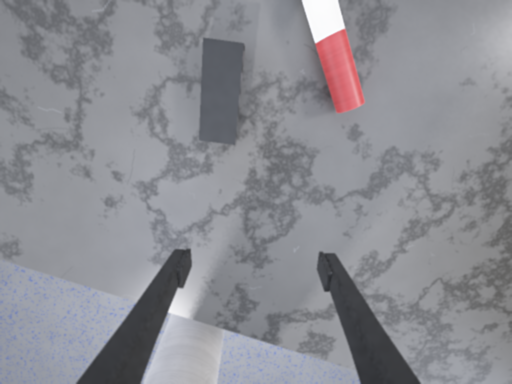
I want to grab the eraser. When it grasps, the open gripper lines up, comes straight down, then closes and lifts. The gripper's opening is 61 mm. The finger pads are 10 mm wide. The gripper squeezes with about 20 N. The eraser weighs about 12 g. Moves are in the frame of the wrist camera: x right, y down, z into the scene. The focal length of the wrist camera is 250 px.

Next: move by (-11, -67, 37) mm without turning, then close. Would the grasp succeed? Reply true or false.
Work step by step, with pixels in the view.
Open fingertips: (189, 136) and (285, 139)
Their height above the table: 5 mm
Way in: clear.
The fingers overlap it by 7 mm from their tips.
Width at the pads: 22 mm
Once gripped, the pads press on it head-on.
Weight: about 12 g
Center of mass: (221, 95), 25 mm horizontally from the middle of where it's gripped
The pads can hold that.
Answer: true
